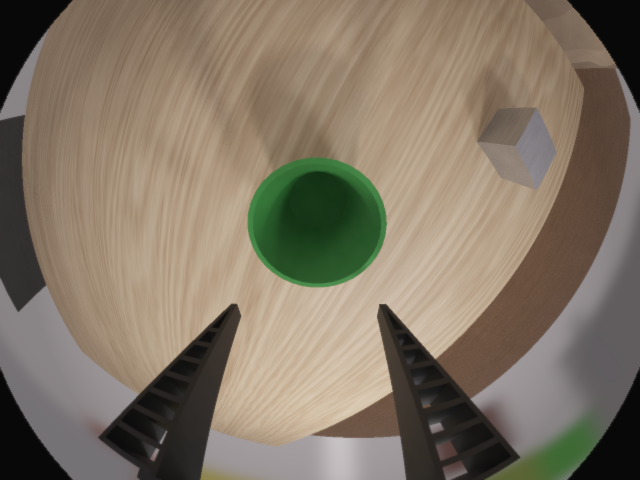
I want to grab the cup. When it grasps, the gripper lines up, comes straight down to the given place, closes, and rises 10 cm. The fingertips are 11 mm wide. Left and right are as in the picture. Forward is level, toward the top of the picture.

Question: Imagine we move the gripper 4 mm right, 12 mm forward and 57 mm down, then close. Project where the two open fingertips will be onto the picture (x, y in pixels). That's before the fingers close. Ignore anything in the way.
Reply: (261, 251) and (368, 250)

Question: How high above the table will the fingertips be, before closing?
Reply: 36 mm

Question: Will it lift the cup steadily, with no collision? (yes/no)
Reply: no
